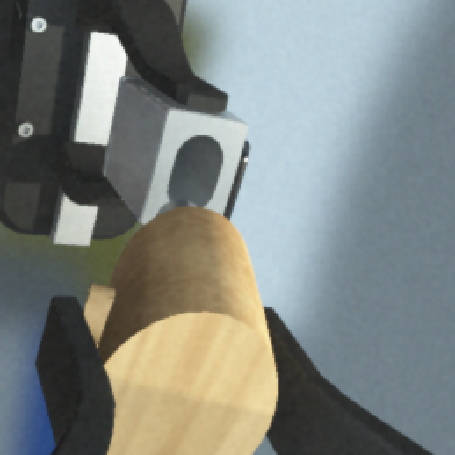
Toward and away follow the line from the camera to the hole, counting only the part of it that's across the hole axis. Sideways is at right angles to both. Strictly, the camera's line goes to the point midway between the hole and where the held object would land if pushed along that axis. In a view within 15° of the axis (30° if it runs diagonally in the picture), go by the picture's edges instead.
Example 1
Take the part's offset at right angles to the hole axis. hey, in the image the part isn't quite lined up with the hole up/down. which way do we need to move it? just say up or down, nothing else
up
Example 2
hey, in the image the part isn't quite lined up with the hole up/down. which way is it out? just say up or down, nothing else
down
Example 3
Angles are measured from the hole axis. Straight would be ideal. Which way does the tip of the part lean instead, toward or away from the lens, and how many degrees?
Away from the lens, 19°
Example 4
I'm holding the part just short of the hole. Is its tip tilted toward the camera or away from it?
Away from the camera.
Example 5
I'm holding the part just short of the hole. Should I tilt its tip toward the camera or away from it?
Toward the camera.
